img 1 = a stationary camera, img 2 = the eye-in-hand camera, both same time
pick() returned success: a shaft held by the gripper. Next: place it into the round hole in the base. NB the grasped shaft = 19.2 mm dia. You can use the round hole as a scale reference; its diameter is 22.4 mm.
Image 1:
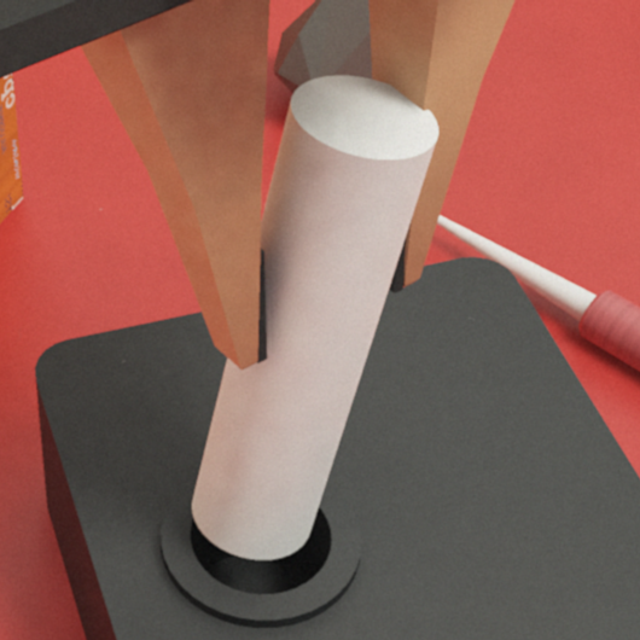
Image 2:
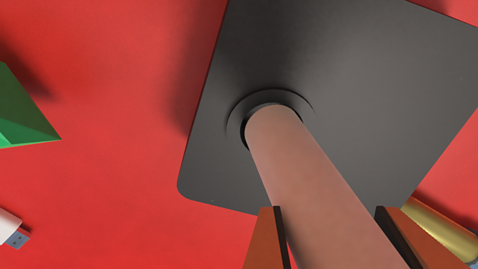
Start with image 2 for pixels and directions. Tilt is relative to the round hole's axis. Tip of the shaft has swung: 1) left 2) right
1
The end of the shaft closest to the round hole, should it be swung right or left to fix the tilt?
It should be swung right.
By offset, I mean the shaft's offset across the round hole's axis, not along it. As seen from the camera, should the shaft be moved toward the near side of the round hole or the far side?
far
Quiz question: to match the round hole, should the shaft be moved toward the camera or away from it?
Away from it
